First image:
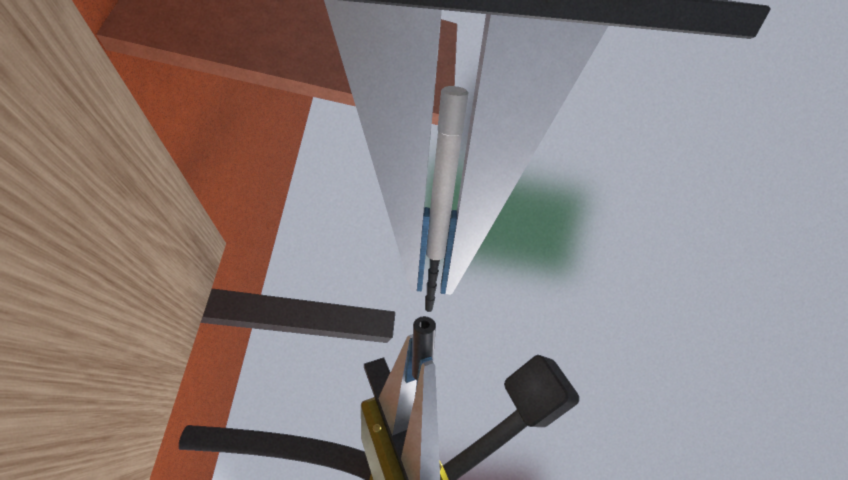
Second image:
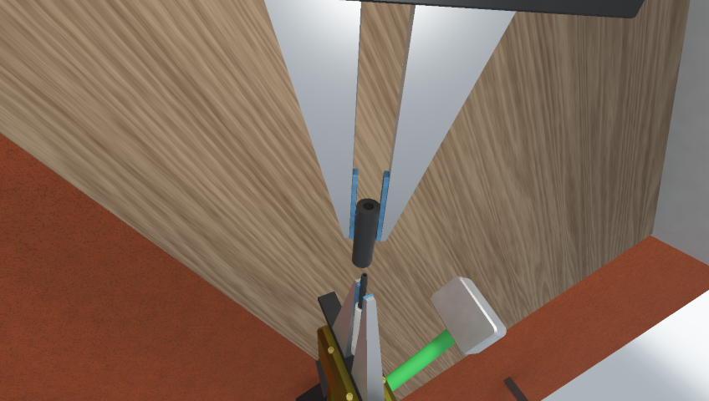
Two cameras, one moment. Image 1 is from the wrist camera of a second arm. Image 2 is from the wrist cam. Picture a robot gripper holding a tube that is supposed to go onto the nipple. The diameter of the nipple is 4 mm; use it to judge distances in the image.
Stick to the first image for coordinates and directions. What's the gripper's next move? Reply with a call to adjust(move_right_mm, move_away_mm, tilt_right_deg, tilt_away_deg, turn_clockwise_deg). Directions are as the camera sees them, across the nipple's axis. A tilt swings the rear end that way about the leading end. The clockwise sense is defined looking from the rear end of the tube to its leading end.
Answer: adjust(1.0, -1.9, -2, 0, 0)
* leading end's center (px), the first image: (424, 324)
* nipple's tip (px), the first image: (428, 309)
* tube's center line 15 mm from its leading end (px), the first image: (423, 346)
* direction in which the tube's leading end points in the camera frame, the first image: [0.03, -0.80, -0.61]
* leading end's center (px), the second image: (361, 260)
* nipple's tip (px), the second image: (364, 275)
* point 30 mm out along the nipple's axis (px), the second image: (369, 233)
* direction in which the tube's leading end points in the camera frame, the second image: [-0.06, 0.74, 0.66]
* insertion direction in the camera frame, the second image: [-0.05, 0.77, 0.64]
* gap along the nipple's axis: 12 mm
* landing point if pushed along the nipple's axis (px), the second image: (360, 275)
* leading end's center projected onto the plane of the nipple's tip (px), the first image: (426, 305)
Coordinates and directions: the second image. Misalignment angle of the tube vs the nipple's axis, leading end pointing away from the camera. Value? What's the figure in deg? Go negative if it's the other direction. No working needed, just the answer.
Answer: 2
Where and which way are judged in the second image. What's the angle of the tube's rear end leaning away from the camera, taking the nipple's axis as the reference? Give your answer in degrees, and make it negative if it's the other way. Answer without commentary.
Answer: -2
